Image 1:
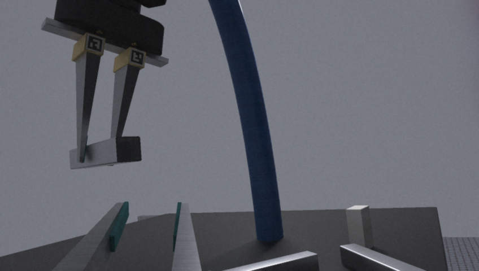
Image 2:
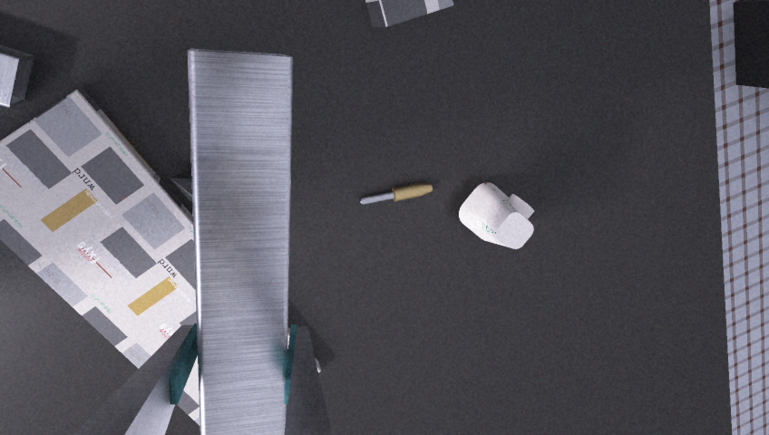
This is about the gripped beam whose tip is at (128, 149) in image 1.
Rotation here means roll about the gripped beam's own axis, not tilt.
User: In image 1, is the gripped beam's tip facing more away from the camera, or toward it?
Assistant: Toward

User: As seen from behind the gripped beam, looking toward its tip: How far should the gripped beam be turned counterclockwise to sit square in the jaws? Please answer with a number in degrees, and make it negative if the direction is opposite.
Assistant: 10

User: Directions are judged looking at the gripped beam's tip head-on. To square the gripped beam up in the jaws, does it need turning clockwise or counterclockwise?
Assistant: Clockwise
